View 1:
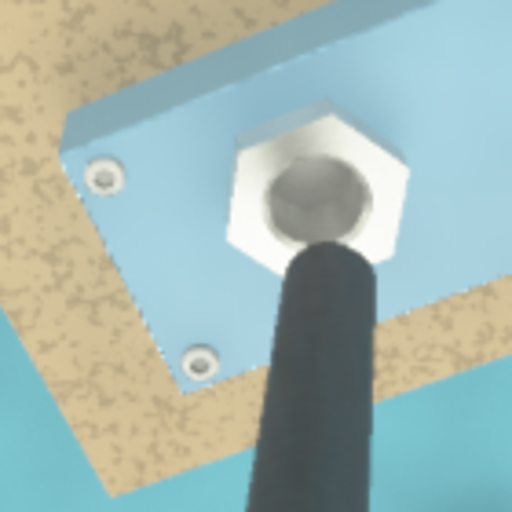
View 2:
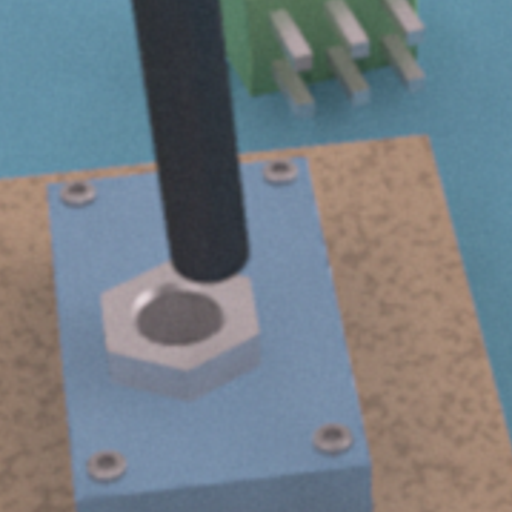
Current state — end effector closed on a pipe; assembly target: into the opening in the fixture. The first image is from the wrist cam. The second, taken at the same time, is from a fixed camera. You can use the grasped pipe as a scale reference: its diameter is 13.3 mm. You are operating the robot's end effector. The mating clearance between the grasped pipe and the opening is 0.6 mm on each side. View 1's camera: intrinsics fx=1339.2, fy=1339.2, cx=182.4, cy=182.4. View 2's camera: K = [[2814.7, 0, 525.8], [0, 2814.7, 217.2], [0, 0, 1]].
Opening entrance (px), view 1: (317, 204)
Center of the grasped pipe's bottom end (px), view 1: (329, 283)
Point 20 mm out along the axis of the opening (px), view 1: (330, 268)
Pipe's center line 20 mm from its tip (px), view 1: (322, 359)
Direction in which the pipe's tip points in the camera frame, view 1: [0.15, -0.43, 0.89]
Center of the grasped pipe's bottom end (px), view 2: (210, 254)
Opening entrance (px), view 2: (179, 313)
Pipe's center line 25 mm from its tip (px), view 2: (195, 147)
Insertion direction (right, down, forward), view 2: [-0.01, 0.78, 0.62]
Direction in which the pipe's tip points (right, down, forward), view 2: [0.01, 0.68, 0.73]
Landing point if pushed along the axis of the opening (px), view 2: (214, 315)
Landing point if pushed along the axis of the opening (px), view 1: (321, 240)

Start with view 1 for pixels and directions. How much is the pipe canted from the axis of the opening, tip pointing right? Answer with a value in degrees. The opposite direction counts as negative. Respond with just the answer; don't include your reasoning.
8

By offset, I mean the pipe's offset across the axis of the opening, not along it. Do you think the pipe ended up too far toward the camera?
No

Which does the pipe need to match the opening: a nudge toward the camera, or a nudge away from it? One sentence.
It needs a nudge toward the camera.

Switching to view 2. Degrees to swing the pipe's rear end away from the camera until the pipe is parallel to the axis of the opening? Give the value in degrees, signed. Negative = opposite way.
8

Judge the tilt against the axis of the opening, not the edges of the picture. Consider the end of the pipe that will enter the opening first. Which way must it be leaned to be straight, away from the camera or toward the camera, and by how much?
Toward the camera, 8°

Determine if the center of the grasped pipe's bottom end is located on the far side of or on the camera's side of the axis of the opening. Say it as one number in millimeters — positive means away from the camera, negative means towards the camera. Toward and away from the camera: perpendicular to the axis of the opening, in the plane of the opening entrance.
-1

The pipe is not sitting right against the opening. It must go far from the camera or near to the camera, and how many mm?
Far from the camera, by 1 mm.
